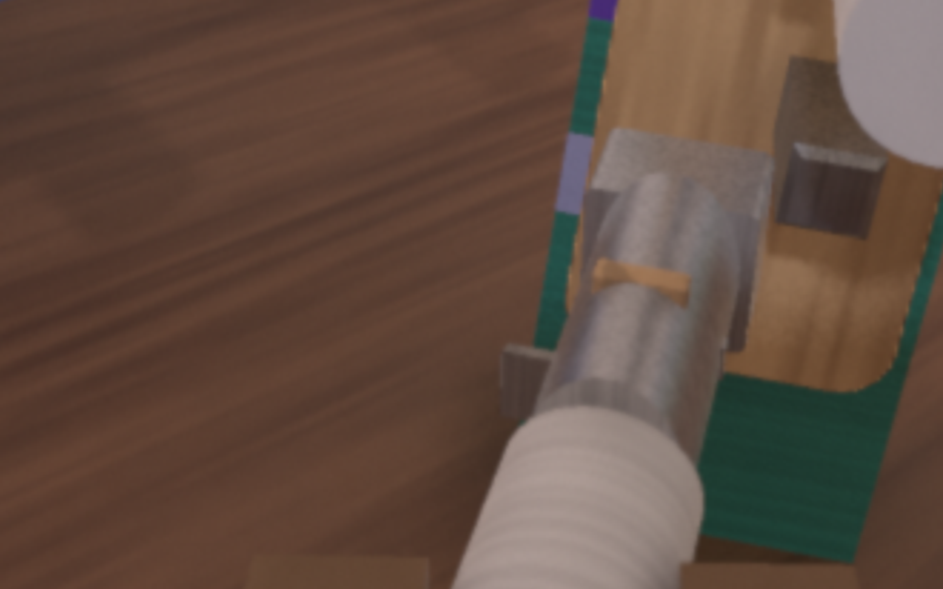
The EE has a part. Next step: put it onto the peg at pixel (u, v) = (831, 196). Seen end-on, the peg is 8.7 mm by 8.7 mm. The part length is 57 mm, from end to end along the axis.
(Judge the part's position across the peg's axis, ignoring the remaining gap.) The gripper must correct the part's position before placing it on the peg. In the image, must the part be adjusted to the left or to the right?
To the right

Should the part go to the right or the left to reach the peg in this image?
The right

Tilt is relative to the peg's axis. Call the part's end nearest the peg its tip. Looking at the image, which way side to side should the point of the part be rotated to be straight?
Left

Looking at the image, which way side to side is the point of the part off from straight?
Right

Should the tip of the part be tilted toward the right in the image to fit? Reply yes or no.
no

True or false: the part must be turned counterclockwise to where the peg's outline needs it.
False

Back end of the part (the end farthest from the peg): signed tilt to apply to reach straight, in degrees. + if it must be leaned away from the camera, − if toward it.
-4°

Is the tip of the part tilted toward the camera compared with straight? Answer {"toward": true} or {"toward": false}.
{"toward": true}
